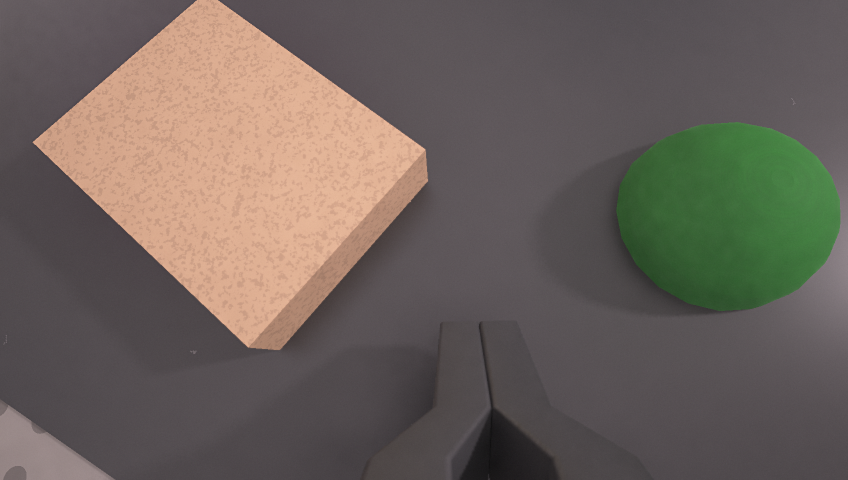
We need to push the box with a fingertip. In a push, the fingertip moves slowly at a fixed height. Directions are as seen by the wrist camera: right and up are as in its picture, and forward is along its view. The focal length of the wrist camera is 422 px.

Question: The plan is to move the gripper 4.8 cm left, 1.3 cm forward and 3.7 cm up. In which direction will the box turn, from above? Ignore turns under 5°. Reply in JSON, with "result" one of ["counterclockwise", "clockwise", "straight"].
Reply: {"result": "straight"}
